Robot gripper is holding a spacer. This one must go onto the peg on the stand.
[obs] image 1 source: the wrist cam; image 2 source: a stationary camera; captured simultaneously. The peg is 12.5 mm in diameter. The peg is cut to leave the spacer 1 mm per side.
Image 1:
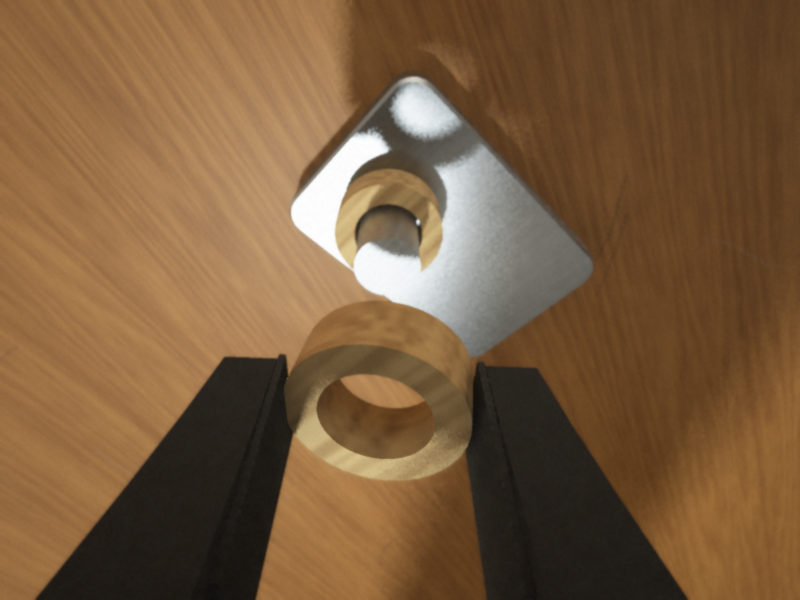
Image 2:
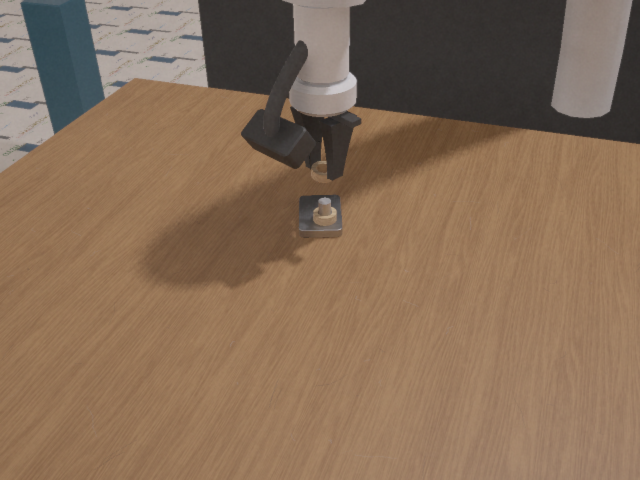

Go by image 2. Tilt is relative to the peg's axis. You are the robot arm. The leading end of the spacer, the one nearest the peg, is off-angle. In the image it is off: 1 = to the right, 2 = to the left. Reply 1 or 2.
2
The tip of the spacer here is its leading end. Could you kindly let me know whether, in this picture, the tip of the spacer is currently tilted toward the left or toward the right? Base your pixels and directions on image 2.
The tip is tilted toward the left.
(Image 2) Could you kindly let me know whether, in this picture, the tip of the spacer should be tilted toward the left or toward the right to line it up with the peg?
The tip should be tilted toward the right.
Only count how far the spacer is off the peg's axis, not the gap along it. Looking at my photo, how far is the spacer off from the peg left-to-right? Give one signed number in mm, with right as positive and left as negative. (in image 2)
-1.3 mm
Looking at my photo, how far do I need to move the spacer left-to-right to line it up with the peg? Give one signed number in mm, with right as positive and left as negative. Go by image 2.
+1.3 mm
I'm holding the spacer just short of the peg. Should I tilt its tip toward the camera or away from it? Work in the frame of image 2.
Toward the camera.
